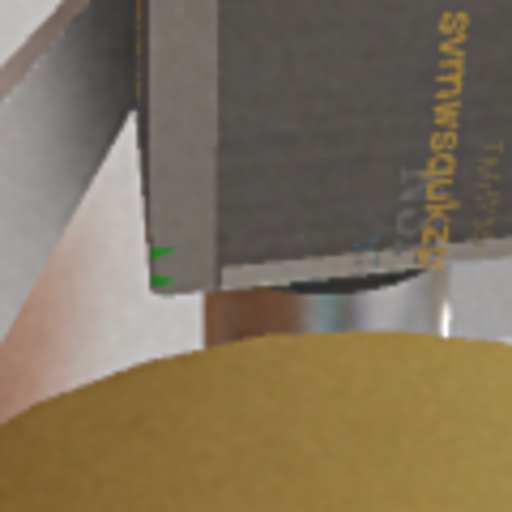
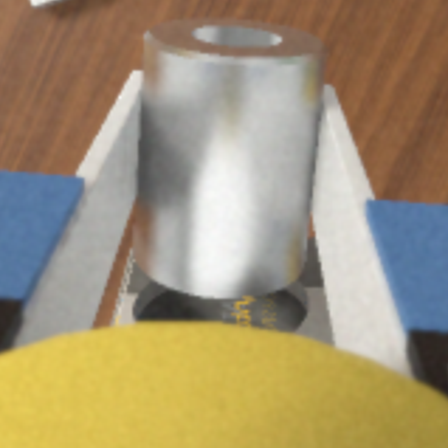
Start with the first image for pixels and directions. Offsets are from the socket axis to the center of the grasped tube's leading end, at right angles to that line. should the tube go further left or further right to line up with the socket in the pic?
further right

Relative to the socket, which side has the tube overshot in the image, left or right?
Left

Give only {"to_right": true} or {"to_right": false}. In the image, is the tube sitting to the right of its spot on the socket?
{"to_right": false}

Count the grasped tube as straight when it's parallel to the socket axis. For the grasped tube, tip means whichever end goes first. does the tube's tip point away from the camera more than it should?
yes

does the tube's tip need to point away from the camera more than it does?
no

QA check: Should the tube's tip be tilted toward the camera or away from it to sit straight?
The tip should be tilted 6° toward the camera.

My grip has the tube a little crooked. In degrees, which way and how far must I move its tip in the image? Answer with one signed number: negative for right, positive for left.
-2°

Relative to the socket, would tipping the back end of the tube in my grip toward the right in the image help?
No
